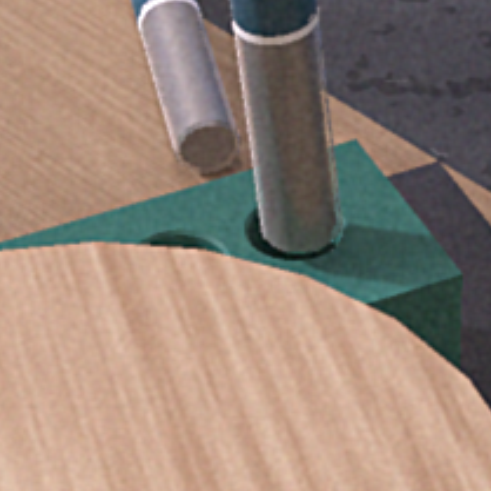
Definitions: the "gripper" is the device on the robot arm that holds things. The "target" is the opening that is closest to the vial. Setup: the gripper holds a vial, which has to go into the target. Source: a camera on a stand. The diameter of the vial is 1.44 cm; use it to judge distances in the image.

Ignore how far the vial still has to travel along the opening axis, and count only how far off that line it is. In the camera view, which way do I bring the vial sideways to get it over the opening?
To the left
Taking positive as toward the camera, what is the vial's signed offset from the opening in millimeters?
+4 mm
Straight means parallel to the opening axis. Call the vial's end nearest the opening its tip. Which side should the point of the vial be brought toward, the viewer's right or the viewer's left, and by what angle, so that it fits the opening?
The viewer's left, 5.1°
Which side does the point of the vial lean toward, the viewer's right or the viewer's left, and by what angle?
The viewer's right, 5.1°
